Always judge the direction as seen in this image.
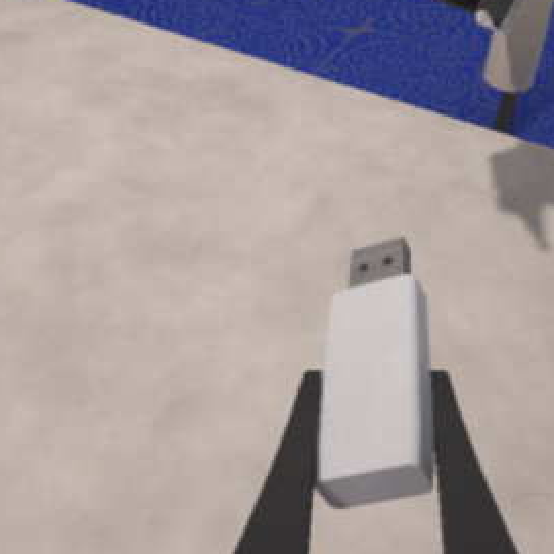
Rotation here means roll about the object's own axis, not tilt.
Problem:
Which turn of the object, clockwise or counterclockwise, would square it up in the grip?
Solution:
Clockwise
